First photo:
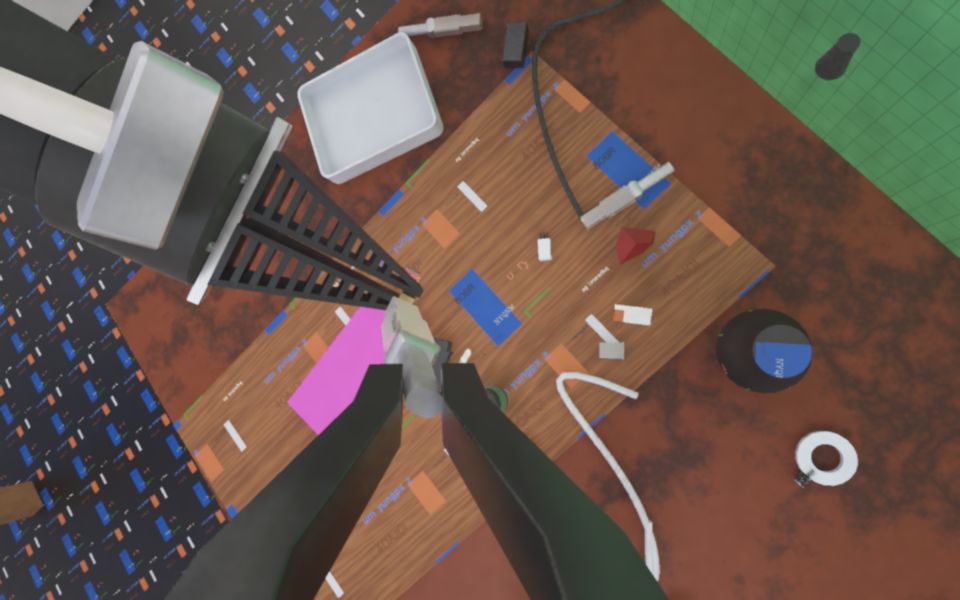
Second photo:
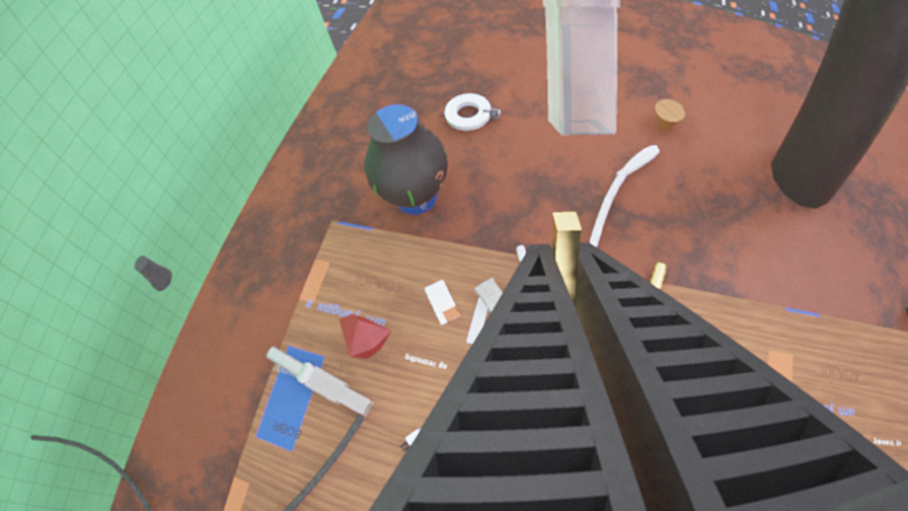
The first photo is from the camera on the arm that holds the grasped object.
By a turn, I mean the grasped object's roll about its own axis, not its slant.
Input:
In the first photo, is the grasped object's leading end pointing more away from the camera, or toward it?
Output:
away
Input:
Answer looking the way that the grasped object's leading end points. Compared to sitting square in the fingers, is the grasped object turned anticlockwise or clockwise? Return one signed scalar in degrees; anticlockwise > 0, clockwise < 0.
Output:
-25.6
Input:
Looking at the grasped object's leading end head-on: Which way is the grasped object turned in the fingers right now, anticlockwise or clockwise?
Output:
anticlockwise
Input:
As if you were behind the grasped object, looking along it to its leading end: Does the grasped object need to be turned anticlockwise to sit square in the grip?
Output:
yes
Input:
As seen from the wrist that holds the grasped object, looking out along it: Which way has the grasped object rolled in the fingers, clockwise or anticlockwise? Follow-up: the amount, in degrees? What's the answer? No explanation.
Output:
25.6 degrees clockwise
